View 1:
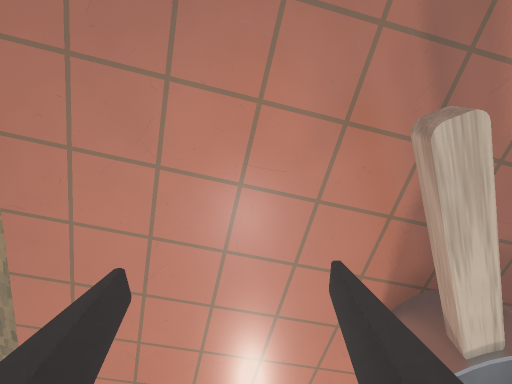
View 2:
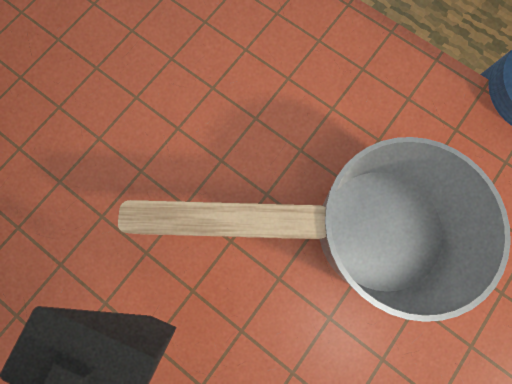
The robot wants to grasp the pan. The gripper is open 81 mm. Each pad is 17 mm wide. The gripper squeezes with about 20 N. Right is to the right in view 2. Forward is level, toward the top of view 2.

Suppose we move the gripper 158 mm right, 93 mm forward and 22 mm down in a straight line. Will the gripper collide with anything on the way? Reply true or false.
true
